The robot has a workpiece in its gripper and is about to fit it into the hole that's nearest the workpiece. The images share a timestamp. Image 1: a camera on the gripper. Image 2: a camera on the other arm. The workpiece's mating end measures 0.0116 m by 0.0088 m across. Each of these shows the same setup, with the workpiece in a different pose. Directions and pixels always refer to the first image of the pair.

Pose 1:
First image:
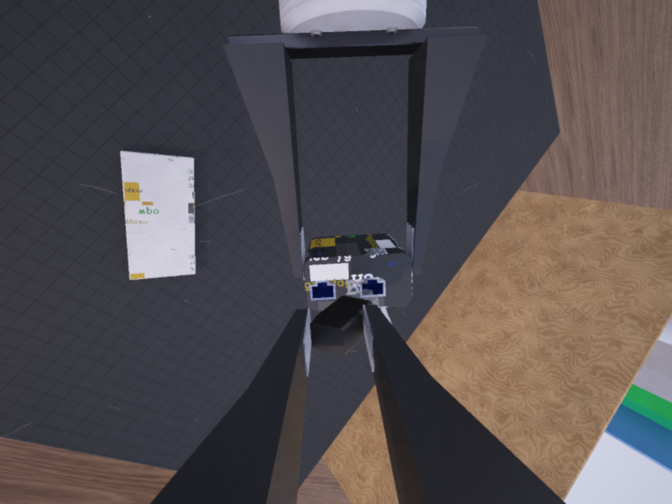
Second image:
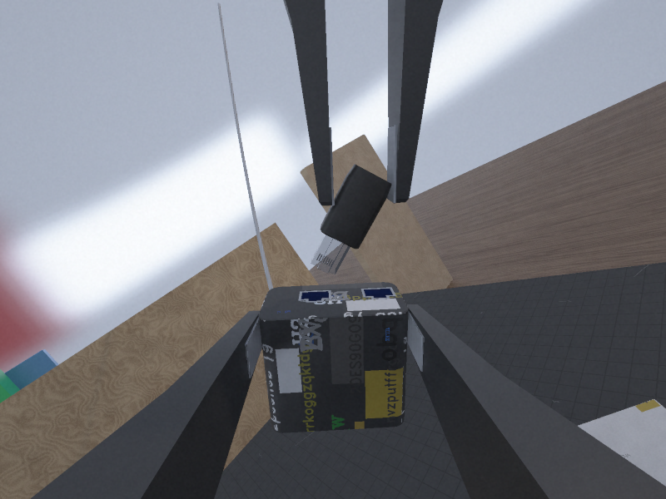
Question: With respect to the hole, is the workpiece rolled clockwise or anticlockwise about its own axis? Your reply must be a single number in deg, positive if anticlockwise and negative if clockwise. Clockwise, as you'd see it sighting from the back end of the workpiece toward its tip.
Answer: -2
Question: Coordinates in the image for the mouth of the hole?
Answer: (372, 288)

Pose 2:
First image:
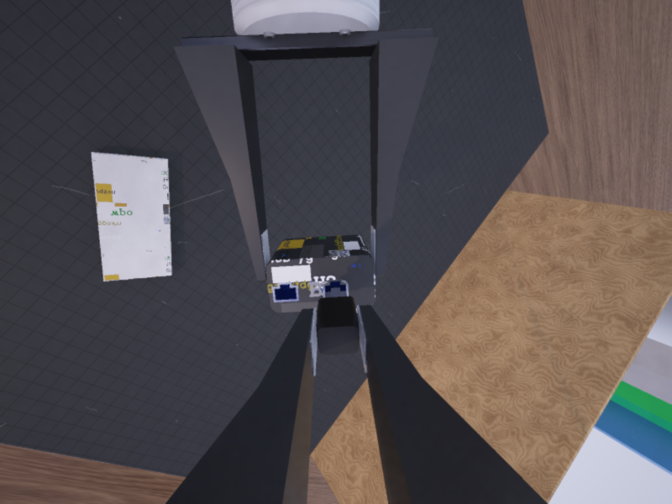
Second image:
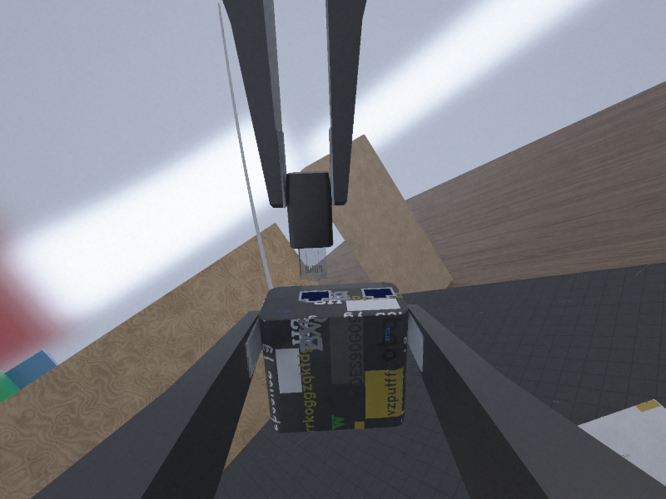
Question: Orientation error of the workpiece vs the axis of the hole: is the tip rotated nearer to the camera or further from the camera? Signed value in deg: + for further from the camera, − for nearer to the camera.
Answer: 0
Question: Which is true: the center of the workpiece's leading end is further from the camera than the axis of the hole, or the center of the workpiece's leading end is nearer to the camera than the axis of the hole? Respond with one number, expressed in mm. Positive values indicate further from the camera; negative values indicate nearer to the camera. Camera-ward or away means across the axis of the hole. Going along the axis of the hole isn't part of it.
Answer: 0.0
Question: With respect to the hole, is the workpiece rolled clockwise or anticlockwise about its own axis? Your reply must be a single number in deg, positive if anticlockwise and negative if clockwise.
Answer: 0
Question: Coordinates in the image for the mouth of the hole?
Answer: (335, 290)

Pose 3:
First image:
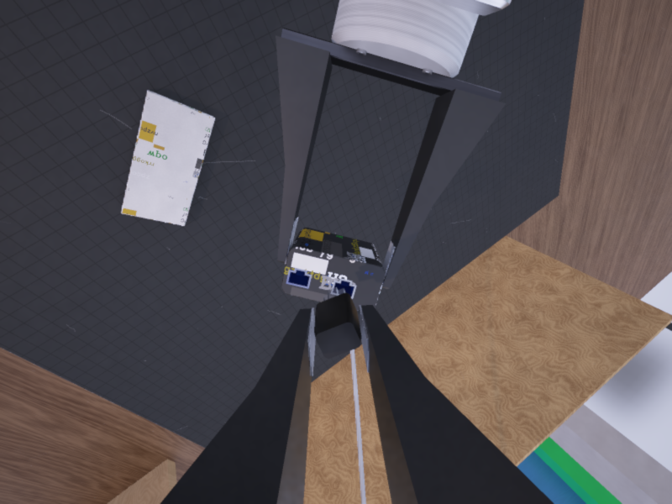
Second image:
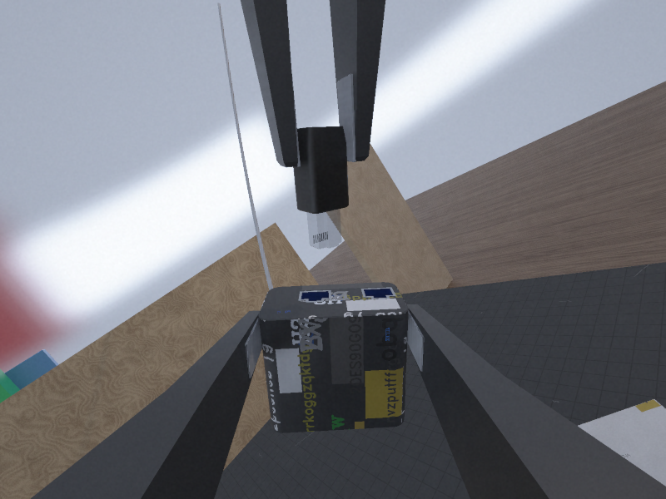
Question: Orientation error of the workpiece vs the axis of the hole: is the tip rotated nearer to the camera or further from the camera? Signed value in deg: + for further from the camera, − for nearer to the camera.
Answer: 2
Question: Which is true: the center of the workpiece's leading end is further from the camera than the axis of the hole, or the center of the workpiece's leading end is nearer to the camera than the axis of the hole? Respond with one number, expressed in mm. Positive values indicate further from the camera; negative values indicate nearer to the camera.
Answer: -6.4
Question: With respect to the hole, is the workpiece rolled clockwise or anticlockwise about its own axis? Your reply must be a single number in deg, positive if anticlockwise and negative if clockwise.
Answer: 36
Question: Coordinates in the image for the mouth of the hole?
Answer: (343, 289)

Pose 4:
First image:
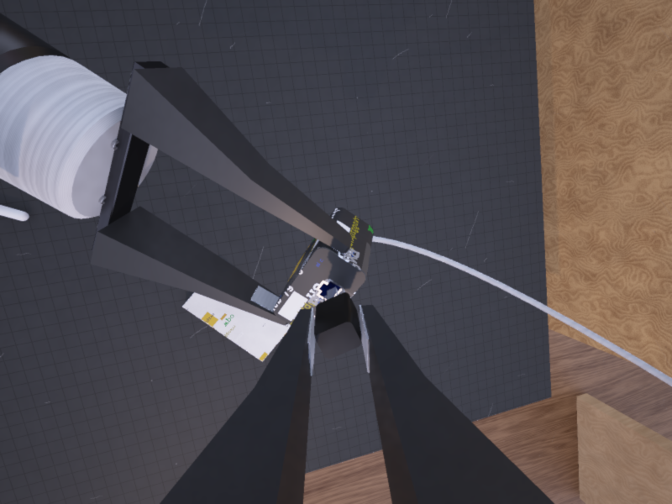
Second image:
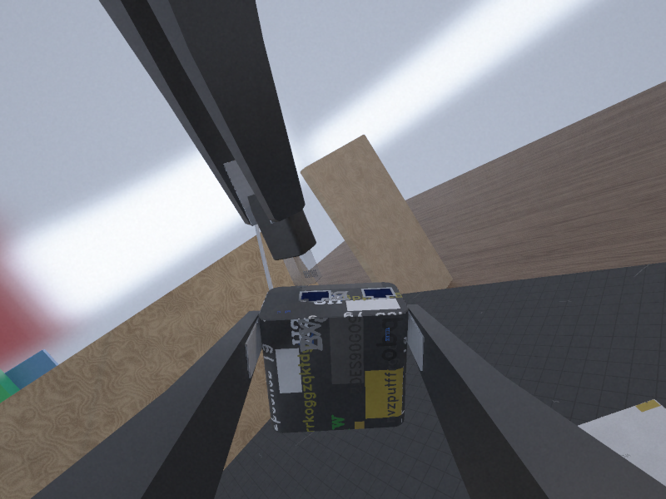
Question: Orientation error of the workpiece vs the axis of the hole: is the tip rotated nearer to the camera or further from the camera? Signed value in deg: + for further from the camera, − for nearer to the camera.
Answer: 18
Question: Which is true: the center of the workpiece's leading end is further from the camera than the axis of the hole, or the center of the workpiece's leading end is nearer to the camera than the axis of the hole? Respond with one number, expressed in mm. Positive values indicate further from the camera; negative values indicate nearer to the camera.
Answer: -1.6
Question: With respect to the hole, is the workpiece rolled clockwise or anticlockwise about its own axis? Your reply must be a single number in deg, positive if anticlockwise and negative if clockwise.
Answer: -31
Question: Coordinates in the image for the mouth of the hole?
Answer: (329, 291)

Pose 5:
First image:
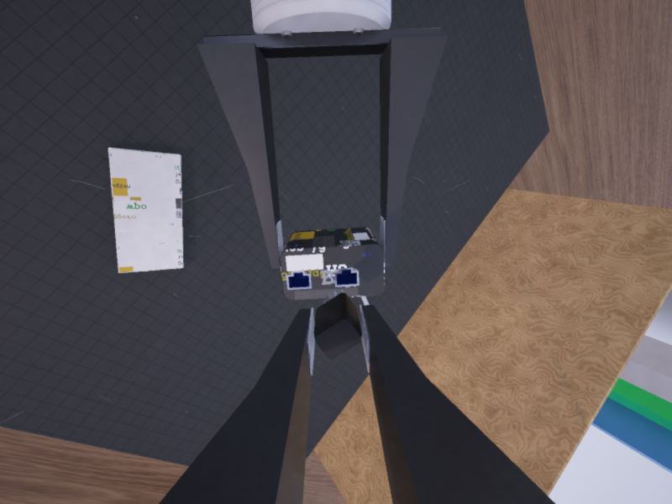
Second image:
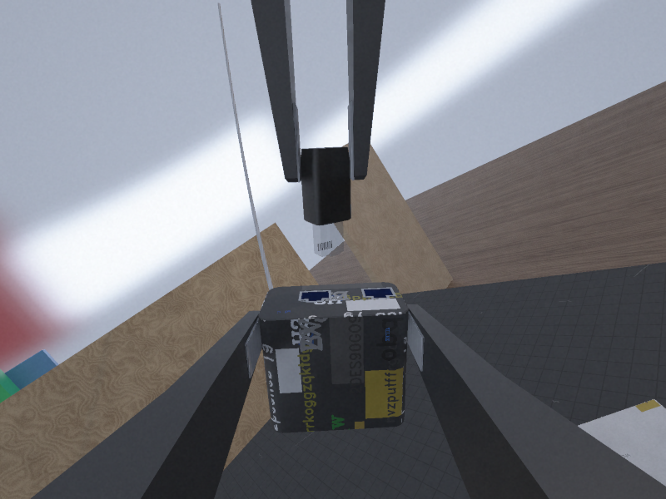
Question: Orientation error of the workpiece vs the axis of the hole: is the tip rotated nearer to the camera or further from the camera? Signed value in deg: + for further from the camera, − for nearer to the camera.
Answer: 3
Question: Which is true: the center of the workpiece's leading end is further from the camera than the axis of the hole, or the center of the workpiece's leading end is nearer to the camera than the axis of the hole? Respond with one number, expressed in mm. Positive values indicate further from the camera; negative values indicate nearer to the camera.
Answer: 4.6
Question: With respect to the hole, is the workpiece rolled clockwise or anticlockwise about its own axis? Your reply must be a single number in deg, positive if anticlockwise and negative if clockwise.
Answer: 31
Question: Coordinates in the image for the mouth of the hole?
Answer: (346, 278)

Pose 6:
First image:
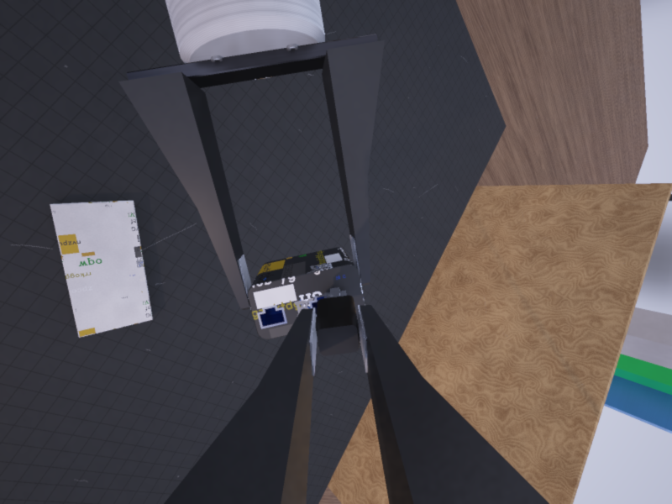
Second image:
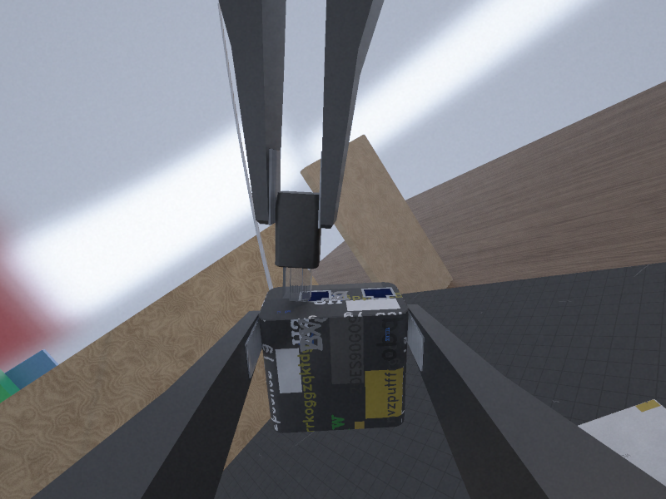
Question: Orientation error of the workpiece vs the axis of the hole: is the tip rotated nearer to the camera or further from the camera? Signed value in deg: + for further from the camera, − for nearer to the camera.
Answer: -3
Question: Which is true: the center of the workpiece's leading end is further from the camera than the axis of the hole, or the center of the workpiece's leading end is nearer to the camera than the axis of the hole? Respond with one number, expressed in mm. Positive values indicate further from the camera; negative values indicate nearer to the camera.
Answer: -4.2
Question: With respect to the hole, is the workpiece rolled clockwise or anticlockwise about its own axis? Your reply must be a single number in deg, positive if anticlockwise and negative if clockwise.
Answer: -4
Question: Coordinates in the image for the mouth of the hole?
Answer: (323, 306)
